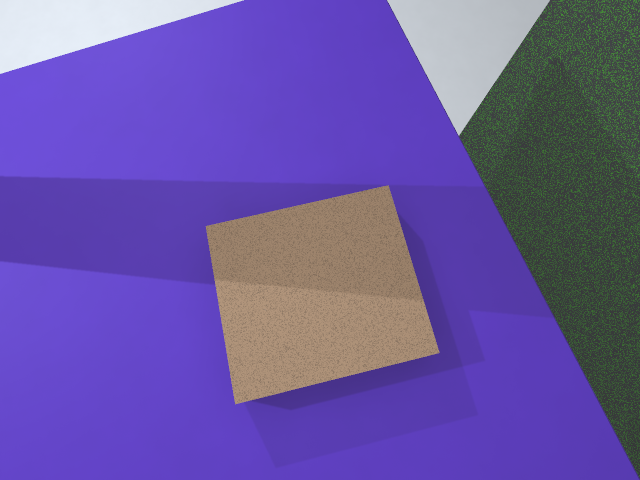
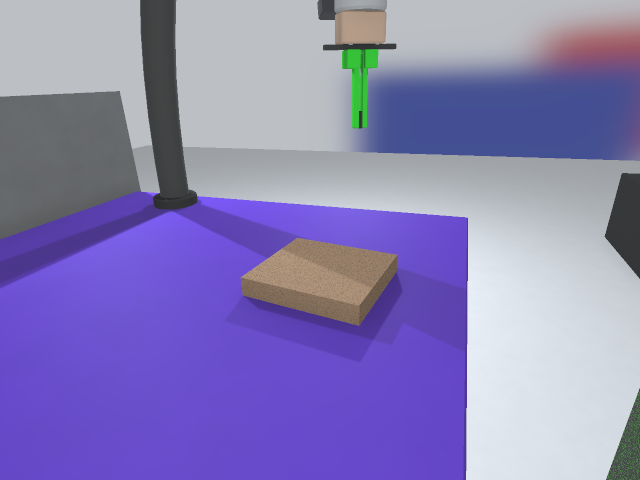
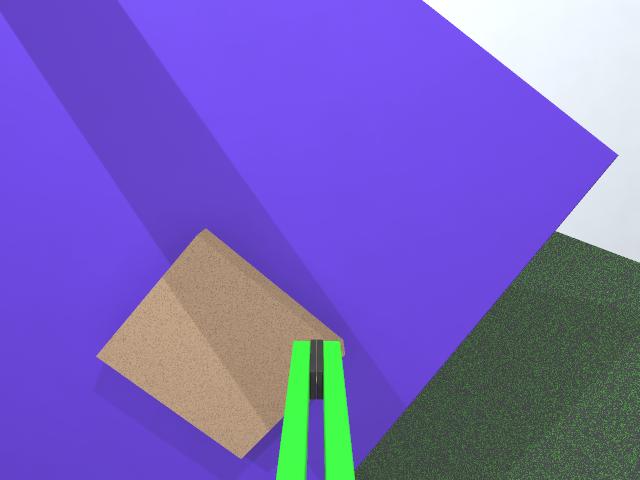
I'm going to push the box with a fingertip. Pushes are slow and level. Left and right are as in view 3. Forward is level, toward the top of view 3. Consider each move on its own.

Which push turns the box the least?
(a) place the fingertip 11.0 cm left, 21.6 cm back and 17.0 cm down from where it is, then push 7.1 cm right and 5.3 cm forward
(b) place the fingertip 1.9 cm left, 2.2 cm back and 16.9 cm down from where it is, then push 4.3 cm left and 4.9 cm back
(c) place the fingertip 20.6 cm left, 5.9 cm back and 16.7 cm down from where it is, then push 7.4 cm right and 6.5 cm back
(b)

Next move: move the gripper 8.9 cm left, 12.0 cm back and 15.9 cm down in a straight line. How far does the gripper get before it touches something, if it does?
About 21.1 cm

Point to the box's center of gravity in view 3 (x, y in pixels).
(224, 347)

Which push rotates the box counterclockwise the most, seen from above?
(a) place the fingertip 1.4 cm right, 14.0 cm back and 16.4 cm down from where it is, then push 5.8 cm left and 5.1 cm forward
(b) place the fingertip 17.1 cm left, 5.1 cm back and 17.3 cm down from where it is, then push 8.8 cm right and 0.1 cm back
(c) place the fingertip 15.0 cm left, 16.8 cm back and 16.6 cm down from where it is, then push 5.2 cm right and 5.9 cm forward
(a)

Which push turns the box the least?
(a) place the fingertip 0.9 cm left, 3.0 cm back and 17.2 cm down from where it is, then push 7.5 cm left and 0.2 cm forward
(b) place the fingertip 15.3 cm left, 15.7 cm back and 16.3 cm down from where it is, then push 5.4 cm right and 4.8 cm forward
(b)

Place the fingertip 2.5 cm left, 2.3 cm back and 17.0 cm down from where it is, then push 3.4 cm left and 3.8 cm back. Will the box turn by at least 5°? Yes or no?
No

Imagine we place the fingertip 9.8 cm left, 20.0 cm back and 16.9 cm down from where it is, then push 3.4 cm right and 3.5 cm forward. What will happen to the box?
It slides, and turns counterclockwise by about 10° (seen from above).

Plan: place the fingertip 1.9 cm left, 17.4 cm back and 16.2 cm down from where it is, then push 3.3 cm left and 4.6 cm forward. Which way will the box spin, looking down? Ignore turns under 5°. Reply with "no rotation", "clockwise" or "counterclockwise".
no rotation

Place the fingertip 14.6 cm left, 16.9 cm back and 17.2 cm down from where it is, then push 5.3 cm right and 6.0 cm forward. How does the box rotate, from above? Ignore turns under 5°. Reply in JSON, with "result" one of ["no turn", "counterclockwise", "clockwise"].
{"result": "no turn"}

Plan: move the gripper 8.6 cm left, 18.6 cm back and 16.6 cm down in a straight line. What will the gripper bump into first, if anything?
The box
